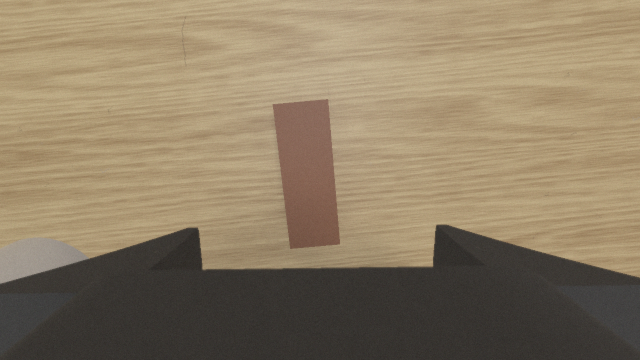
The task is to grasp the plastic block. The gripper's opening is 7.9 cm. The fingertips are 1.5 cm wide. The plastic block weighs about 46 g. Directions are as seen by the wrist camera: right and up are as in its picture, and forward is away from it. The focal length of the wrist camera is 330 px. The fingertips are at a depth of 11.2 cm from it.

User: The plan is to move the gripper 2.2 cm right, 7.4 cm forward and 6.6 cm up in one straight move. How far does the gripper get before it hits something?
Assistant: About 9.4 cm

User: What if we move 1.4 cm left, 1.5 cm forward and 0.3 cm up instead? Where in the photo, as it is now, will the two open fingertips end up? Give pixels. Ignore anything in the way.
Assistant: (179, 231) and (385, 229)

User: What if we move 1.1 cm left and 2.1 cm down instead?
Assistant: (169, 309) and (402, 305)

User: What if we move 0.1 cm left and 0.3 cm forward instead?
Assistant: (200, 246) and (428, 243)

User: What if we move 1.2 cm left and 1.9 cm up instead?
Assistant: (165, 192) and (399, 190)
